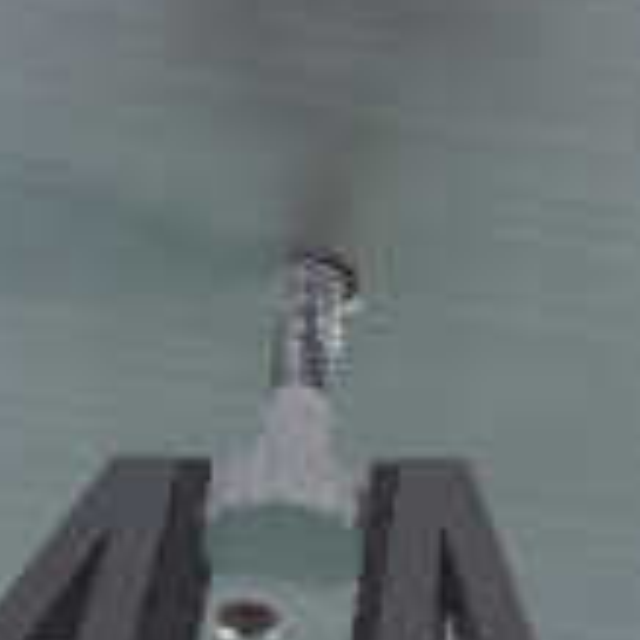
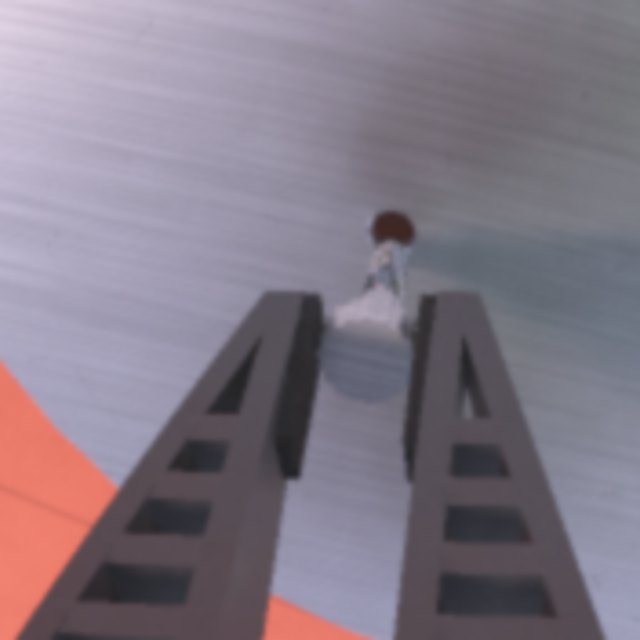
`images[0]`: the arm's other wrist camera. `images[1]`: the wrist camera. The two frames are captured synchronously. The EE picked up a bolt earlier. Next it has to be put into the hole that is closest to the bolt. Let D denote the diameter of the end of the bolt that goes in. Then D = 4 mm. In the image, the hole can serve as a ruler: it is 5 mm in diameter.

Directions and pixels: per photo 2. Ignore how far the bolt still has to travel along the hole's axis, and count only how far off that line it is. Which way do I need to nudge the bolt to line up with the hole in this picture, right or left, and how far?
Left, 0.7 mm

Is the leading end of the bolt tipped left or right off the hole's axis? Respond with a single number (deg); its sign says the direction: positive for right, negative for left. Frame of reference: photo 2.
-1.3

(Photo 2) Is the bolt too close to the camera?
No.

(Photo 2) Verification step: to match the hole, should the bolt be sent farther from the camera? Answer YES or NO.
NO
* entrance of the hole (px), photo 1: (319, 287)
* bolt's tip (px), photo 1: (313, 282)
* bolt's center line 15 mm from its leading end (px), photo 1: (292, 474)
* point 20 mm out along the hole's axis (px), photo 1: (301, 540)
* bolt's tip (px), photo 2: (391, 257)
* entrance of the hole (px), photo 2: (392, 233)
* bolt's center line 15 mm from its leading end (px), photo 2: (374, 330)
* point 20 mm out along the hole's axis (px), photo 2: (362, 333)
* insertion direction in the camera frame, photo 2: [0.05, -0.62, 0.78]
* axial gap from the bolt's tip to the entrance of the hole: 1.6 mm
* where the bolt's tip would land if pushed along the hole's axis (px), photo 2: (394, 249)
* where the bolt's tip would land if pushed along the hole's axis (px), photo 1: (314, 263)
